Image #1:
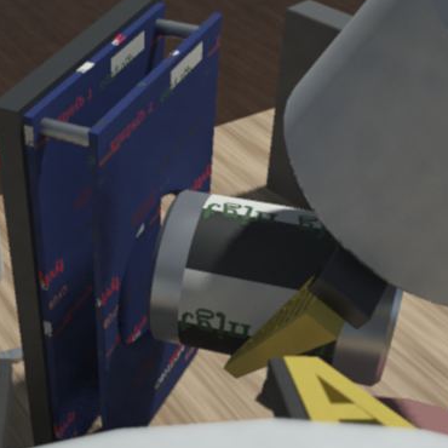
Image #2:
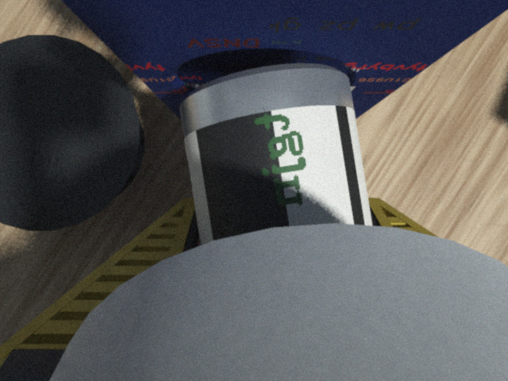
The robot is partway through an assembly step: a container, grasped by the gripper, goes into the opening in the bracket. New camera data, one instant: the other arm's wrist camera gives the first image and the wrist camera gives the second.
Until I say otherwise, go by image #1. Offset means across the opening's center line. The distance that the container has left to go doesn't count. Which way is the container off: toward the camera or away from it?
Toward the camera, 3 mm.
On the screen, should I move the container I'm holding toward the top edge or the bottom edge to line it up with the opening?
bottom
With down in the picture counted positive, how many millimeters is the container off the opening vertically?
-3 mm
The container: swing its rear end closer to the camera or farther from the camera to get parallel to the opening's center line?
Closer
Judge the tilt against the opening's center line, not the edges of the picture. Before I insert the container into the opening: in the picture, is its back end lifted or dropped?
Lifted
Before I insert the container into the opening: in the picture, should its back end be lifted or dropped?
Dropped
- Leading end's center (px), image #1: (167, 264)
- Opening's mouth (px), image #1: (156, 271)
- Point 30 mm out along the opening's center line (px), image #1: (239, 296)
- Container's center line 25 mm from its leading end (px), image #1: (240, 278)
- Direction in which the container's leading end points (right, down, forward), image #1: [-0.93, -0.21, 0.29]
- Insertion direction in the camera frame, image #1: [-0.86, -0.31, 0.40]
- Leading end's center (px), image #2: (262, 92)
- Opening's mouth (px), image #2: (261, 84)
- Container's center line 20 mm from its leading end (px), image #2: (273, 157)
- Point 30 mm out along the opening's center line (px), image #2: (261, 179)
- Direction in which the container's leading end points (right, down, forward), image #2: [-0.16, -0.99, 0.00]
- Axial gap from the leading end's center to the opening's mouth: 4 mm
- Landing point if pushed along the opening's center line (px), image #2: (262, 80)
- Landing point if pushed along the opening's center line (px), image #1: (156, 261)
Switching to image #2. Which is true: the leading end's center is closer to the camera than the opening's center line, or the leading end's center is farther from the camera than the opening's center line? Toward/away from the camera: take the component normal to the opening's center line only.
Closer
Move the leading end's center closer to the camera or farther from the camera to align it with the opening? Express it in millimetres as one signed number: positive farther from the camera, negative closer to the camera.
4
